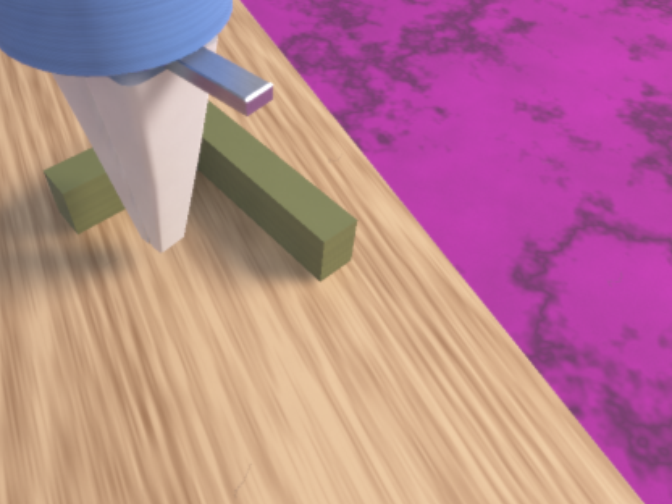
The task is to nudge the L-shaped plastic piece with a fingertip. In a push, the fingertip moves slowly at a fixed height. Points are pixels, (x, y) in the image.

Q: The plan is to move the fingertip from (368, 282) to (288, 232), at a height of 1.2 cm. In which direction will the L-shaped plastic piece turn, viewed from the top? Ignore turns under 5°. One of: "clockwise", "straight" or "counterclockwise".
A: straight
